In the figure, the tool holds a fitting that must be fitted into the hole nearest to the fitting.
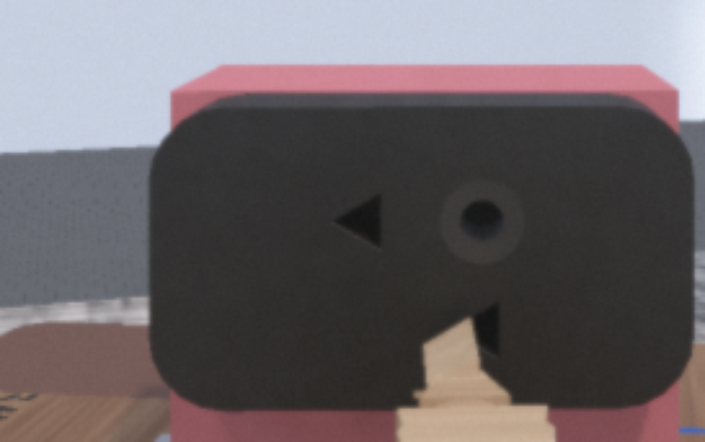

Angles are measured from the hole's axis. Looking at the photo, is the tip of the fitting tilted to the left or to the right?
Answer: To the left.
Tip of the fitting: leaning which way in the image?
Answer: Left
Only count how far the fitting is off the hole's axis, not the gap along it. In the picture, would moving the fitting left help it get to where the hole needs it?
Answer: No
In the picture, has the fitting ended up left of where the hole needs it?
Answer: Yes
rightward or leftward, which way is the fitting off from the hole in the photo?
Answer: leftward
